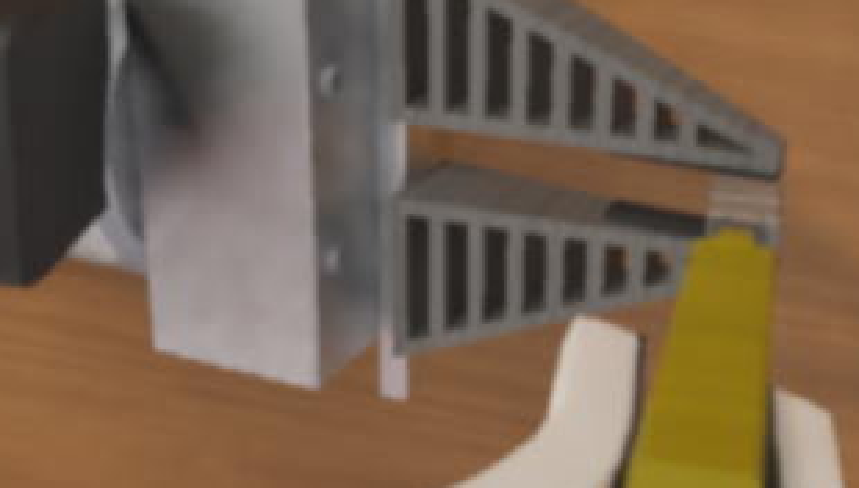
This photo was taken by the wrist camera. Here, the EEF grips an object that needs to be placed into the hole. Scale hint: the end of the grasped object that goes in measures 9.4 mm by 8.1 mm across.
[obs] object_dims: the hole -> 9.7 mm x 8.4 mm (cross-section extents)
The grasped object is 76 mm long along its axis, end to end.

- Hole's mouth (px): (742, 246)
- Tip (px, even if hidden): (735, 249)
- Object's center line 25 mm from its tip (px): (725, 305)
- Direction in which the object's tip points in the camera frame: [0.08, -0.19, 0.98]
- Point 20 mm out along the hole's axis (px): (739, 306)
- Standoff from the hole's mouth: 3.2 mm
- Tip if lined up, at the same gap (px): (742, 255)
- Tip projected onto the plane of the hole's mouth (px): (735, 240)
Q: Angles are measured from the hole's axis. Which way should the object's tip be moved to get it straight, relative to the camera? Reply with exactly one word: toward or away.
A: toward
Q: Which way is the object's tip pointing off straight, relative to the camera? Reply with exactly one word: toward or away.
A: away
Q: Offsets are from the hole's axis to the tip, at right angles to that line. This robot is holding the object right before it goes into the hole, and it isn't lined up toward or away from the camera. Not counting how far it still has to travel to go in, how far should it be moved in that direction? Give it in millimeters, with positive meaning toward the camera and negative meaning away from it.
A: -1.0 mm
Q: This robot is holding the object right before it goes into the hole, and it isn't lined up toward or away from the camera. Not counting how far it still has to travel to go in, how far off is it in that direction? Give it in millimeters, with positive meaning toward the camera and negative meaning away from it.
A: +1.0 mm
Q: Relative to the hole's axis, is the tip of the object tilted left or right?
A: Right
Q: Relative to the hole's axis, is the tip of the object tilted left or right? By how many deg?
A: 2° right
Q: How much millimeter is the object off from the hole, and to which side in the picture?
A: 1.1 mm to the left
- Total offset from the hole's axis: 1.5 mm
